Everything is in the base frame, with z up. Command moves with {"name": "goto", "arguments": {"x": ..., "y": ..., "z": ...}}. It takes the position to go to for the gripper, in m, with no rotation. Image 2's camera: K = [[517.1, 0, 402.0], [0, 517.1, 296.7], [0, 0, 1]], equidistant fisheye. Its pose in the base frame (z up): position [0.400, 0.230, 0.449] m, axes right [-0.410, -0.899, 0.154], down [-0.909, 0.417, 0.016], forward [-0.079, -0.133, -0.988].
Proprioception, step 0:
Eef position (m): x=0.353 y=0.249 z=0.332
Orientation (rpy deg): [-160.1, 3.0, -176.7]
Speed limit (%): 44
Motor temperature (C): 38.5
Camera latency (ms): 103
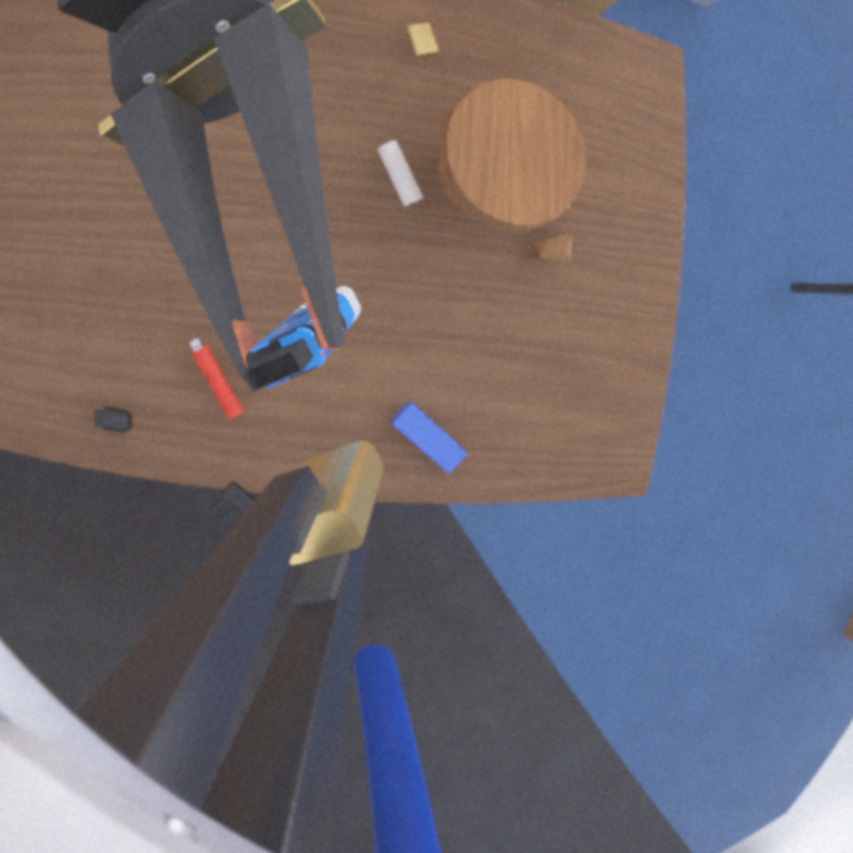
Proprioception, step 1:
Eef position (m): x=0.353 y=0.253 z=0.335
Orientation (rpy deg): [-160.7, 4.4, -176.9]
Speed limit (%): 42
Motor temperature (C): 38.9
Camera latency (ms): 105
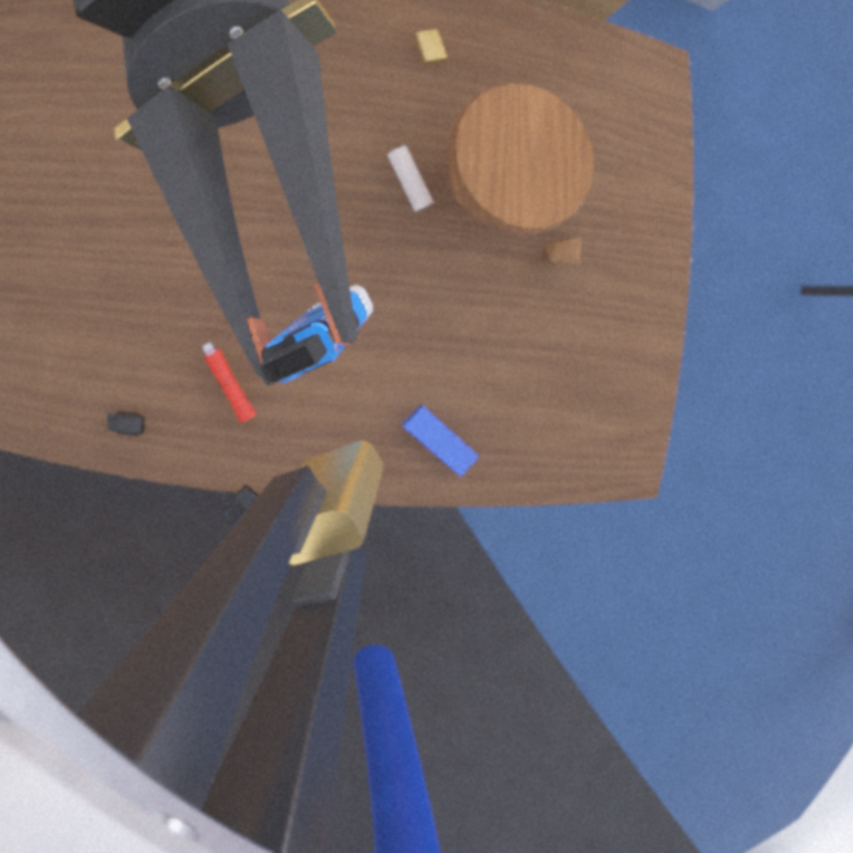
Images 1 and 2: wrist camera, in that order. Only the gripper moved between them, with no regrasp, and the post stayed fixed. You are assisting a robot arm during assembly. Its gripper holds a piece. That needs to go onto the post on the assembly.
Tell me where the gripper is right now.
x=0.353 y=0.253 z=0.335

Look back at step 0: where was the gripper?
x=0.353 y=0.249 z=0.332

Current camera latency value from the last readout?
105 ms
